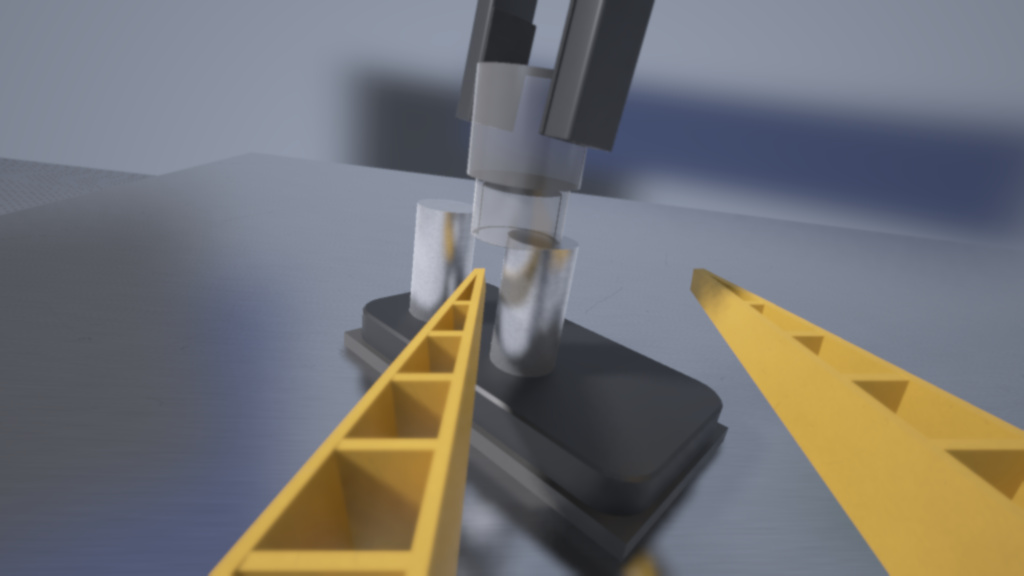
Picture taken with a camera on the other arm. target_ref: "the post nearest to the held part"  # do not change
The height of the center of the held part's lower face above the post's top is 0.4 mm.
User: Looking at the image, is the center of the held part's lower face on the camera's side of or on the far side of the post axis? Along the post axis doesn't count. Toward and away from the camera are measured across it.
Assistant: camera's side
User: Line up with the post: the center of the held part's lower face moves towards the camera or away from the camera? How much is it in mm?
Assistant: 4.9 mm away
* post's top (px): (543, 238)
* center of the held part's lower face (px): (515, 237)
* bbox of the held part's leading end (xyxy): [470, 225, 560, 251]
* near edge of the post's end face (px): (542, 248)
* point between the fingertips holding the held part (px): (523, 132)
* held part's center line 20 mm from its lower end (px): (526, 161)
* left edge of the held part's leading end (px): (471, 231)
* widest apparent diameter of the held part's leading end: 90 px
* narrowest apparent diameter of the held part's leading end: 23 px
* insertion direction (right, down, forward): [-0.14, 0.93, 0.35]
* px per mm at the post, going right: 3.6
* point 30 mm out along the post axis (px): (562, 126)
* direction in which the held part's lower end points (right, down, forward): [-0.13, 0.93, 0.36]
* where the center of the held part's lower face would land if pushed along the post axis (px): (515, 238)
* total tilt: 1°
